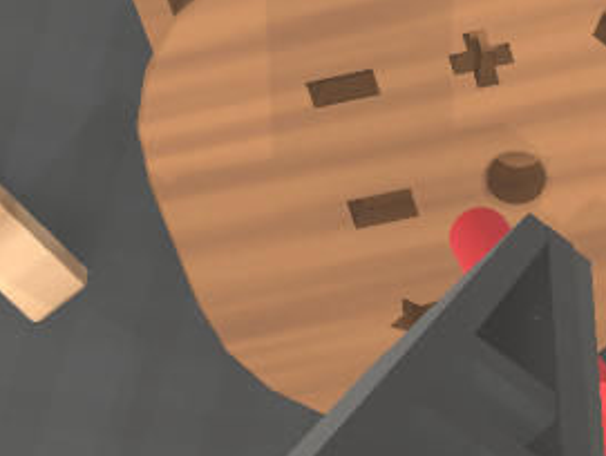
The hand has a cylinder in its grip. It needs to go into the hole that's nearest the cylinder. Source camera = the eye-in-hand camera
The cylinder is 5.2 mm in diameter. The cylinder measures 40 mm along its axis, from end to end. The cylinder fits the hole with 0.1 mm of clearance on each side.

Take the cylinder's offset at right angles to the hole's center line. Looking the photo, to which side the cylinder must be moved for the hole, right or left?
Right
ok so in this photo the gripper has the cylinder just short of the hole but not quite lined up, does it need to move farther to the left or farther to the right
farther to the right
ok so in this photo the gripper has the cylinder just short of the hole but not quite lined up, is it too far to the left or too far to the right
too far to the left
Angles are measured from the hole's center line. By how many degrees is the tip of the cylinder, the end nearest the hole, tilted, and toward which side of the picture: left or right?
12° to the left
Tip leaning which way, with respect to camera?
Away from the camera.
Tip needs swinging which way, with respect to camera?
Toward the camera.
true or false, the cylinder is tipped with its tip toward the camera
false
